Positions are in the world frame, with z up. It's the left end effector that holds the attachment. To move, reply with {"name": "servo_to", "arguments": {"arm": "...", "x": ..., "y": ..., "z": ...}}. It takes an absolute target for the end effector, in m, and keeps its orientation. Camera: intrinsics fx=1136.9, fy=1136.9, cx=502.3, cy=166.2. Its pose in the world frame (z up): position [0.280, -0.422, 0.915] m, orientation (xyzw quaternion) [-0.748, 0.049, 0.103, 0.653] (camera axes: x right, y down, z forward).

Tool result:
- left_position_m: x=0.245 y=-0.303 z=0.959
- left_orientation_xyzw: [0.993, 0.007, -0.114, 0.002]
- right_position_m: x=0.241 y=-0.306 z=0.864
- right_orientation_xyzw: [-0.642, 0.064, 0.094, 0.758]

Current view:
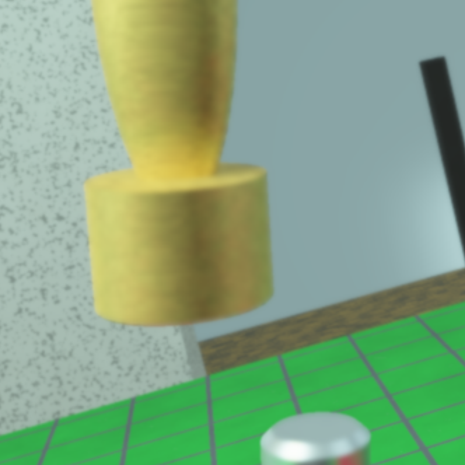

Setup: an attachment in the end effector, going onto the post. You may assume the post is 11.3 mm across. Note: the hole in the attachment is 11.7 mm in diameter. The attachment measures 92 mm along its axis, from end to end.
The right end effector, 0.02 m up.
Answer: {"name": "servo_to", "arguments": {"arm": "right", "x": 0.241, "y": -0.306, "z": 0.884}}

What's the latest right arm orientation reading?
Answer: [-0.642, 0.064, 0.094, 0.758]

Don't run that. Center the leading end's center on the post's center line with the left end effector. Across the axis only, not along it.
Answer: {"name": "servo_to", "arguments": {"arm": "left", "x": 0.260, "y": -0.309, "z": 0.956}}
